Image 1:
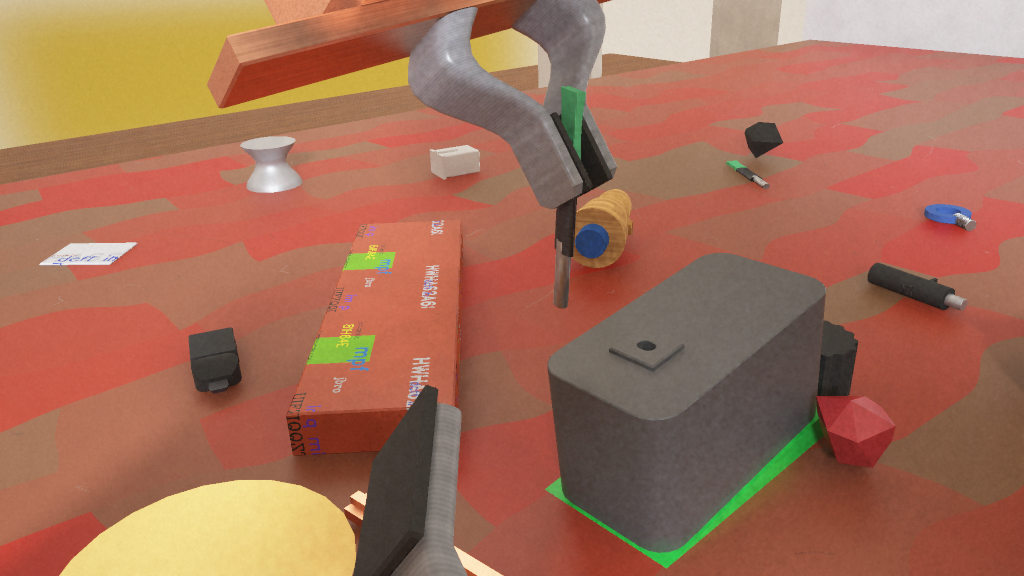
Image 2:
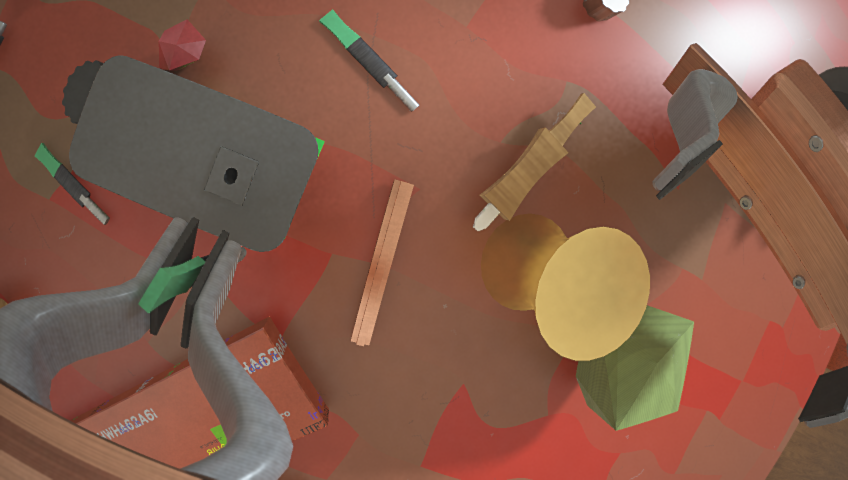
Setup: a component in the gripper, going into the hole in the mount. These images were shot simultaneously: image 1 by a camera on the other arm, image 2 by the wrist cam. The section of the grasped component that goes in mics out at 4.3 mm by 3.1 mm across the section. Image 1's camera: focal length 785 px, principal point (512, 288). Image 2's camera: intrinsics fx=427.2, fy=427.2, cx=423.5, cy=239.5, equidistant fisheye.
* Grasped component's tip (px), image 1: (560, 304)
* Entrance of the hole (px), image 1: (646, 345)
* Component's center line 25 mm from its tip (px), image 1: (566, 211)
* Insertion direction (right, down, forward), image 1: [0.12, 0.87, 0.48]
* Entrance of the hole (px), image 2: (230, 176)
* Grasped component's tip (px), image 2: (240, 254)
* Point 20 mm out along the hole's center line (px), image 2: (217, 178)
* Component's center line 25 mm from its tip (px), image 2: (211, 266)
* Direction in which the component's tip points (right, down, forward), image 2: [-0.17, -0.07, 0.98]
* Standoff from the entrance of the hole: 11 mm
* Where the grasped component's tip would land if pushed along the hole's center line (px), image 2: (245, 245)
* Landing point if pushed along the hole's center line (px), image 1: (564, 342)
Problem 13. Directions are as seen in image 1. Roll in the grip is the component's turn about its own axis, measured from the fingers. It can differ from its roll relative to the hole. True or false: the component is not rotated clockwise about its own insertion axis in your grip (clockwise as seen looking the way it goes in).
False
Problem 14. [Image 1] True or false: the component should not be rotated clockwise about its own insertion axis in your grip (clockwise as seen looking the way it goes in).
True
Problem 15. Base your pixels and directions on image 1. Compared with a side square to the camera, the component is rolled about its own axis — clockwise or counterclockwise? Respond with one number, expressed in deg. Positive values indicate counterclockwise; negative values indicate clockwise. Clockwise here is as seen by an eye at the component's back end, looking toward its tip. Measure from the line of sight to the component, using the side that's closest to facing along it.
+31
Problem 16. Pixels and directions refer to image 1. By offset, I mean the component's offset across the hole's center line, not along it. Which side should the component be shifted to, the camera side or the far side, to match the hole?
The camera side, 4 mm.
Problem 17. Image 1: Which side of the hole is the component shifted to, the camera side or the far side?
The far side, 4 mm.
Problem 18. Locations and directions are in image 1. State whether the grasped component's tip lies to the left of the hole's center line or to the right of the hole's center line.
Left
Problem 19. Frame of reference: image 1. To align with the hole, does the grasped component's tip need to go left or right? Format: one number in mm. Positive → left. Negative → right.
-21
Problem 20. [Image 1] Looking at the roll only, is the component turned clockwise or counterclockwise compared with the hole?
Clockwise
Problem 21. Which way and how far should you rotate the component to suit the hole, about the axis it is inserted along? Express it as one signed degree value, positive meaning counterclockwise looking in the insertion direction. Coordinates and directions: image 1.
+16°
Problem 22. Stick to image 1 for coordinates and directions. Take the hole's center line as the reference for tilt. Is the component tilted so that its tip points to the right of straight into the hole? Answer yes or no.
no
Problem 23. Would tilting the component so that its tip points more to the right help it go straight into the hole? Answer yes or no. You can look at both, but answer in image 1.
yes
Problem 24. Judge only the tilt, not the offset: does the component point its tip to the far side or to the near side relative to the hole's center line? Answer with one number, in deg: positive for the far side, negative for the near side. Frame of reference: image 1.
-4
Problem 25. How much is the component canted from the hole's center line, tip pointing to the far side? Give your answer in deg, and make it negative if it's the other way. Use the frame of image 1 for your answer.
-4
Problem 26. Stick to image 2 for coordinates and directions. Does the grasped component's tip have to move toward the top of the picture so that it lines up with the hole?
Yes
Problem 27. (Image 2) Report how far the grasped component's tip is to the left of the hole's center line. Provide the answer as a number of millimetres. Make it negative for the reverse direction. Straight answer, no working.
-3
